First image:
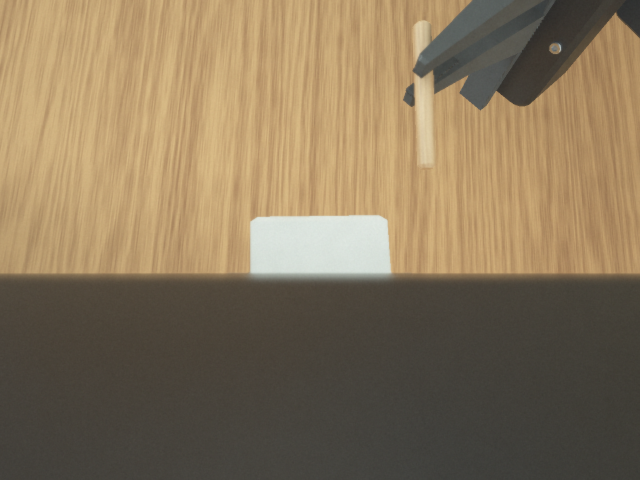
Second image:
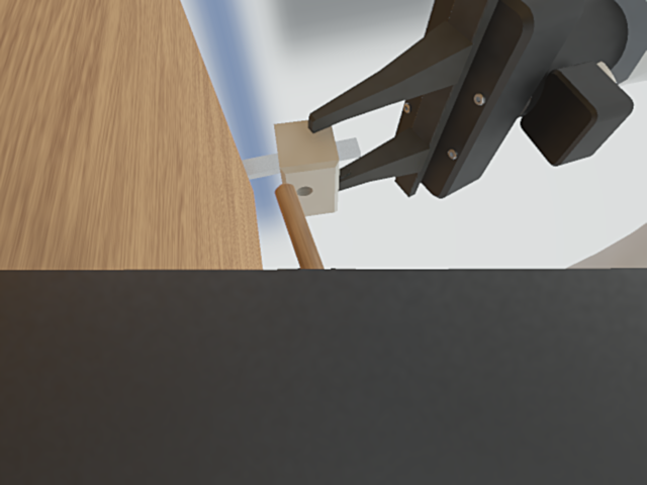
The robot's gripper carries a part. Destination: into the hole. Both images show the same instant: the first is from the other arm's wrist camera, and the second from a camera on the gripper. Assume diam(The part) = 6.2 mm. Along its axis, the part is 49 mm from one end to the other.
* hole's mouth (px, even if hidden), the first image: (327, 226)
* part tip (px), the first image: (427, 168)
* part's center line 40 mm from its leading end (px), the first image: (422, 49)
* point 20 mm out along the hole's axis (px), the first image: (324, 163)
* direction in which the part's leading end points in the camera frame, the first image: [0.03, 1.00, -0.03]
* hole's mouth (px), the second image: (304, 191)
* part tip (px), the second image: (283, 187)
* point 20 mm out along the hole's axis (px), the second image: (311, 235)
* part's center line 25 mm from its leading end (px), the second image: (309, 260)
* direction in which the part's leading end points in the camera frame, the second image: [-0.32, -0.85, 0.43]
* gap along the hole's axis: 21.1 mm
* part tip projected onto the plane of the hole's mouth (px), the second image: (276, 133)
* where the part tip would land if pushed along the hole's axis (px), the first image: (432, 230)

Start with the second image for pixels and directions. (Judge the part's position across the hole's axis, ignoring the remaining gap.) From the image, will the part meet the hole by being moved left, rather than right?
No

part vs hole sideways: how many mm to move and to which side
6.9 mm, right

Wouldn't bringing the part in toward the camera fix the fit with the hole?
No

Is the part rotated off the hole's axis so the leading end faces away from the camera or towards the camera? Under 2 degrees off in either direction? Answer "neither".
neither
